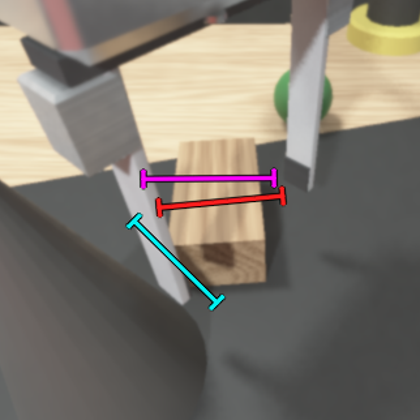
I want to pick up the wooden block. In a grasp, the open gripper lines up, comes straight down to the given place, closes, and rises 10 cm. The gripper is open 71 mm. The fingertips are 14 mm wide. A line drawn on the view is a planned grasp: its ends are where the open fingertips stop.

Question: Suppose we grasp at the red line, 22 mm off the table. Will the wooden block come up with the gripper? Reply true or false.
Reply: true
